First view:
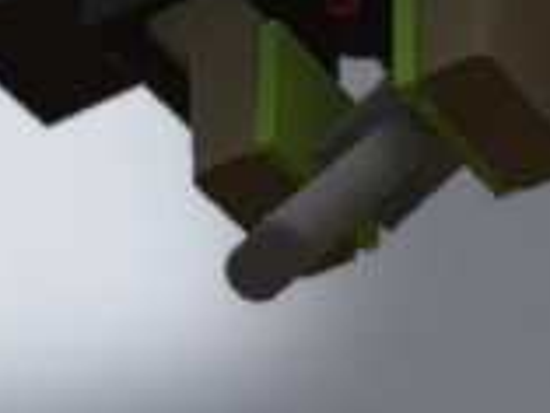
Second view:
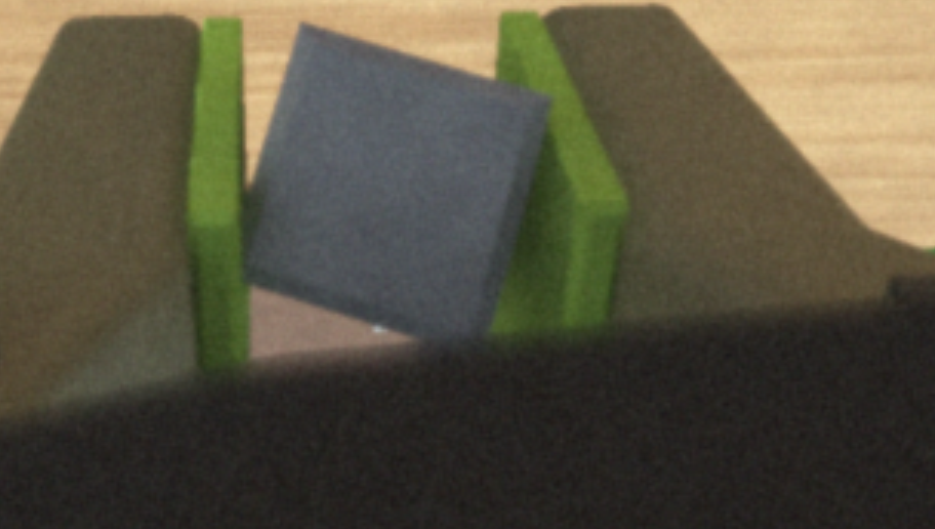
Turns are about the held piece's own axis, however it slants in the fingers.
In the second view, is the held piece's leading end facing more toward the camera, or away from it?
away
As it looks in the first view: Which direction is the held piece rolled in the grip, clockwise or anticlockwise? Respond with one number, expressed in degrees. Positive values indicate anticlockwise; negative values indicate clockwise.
19
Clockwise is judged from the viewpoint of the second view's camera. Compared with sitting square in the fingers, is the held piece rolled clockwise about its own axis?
yes
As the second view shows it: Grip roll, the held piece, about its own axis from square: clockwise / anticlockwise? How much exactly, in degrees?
clockwise, 19 deg
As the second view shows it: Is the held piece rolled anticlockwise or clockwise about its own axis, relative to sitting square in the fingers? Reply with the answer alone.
clockwise
